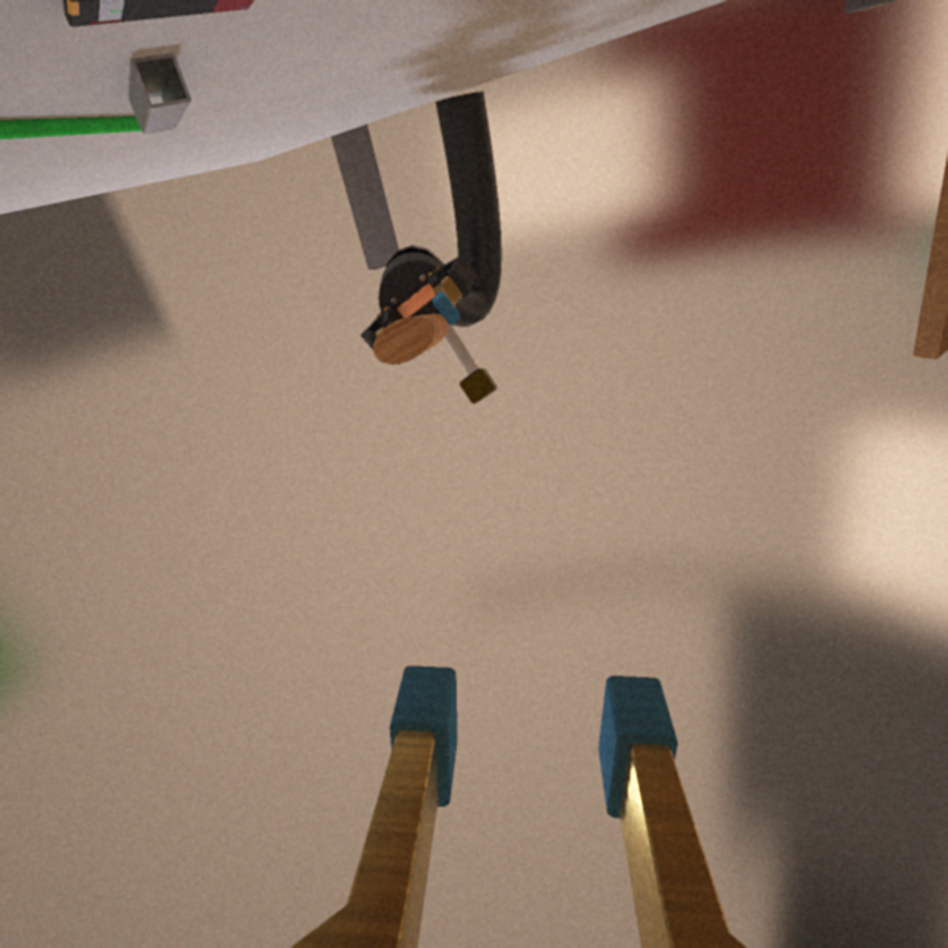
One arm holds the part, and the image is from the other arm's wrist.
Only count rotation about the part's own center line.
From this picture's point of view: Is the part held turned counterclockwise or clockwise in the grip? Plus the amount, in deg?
Clockwise, 9.3°

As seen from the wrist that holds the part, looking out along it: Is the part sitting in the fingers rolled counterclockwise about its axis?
Yes

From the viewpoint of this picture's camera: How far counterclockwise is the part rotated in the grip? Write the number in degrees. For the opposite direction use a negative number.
-9.3

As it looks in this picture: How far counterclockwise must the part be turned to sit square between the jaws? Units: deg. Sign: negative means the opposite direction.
9.3
